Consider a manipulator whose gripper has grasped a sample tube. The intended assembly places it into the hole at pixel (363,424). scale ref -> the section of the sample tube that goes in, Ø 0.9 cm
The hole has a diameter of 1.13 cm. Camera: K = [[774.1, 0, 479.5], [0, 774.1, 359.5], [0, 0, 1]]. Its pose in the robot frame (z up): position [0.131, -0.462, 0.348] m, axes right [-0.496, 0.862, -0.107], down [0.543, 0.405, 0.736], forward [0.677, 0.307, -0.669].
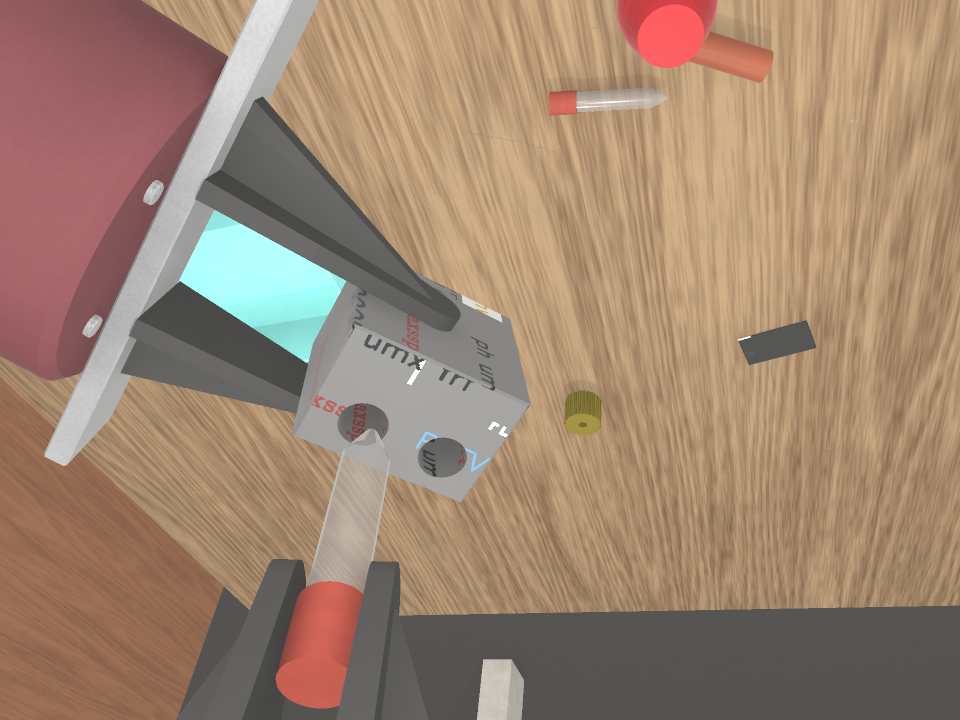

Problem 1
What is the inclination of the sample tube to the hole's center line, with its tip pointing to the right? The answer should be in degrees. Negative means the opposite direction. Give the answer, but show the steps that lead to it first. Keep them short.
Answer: Tip at [371, 433]
50 mm back along its center line: [323, 651]
If it were straight, that would be at [355, 642]
The difference has a component of 30.9 px to the left
At about 7.31 px/mm, that's 30.9 / 7.31 = 4.2 mm
Its tail end leans asin(4.2 / 50) = 5° that way, so its tip points to the right
So: 5
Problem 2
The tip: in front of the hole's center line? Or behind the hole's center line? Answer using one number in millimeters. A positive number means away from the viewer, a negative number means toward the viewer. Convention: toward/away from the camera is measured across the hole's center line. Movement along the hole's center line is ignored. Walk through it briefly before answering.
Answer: Tip at [371, 433], hole at [363, 424]
Gap along the axis ≈ 18.7 mm
Pushed straight in, it lands at [375, 383]
Its miss has a component of 42.4 px toward the viewer
Scale that way ≈ 3.85 px/mm
Offset = 42.4 / 3.85 = 11.0 mm
So: -11.0
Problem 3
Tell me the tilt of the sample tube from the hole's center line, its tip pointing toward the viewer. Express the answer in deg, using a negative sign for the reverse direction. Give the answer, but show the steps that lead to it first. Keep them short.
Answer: Tip at [371, 433]
50 mm back along its center line: [323, 651]
If it were straight, that would be at [355, 642]
The difference has a component of 11.5 px away from the viewer
At about 4.97 px/mm, that's 11.5 / 4.97 = 2.3 mm
Its tail end leans asin(2.3 / 50) = 3° that way, so its tip points toward the viewer
So: 3
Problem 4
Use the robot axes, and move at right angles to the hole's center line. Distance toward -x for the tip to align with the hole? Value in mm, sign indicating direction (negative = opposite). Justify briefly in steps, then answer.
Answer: Move to the right ≈ -1.9 mm, along [-0.35, 0.93, -0.13]
Move away from the viewer ≈ 11.0 mm, along [0.87, 0.37, 0.33]
x: -1.9 × -0.35 + 11.0 × 0.87 = 10.2 mm
So: -10.2
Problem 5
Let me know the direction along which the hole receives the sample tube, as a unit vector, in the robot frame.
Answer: [0.36, 0.00, -0.93]
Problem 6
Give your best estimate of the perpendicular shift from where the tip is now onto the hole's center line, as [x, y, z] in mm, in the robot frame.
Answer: [10.2, 2.4, 3.9]
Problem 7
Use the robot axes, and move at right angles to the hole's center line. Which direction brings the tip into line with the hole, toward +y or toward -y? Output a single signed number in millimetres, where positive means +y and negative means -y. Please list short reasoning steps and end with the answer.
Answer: Move to the right ≈ -1.9 mm, along [-0.35, 0.93, -0.13]
Move away from the viewer ≈ 11.0 mm, along [0.87, 0.37, 0.33]
y: -1.9 × 0.93 + 11.0 × 0.37 = 2.3 mm
So: 2.3
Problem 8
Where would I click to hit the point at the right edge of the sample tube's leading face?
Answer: [377, 434]
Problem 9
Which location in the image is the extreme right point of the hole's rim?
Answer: [388, 426]
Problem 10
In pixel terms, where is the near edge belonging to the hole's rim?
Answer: [364, 403]
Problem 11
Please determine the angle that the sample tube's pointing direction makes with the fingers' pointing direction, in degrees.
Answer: 0 degrees
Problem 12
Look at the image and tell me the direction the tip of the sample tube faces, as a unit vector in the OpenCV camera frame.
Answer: [0.01, -0.53, 0.85]
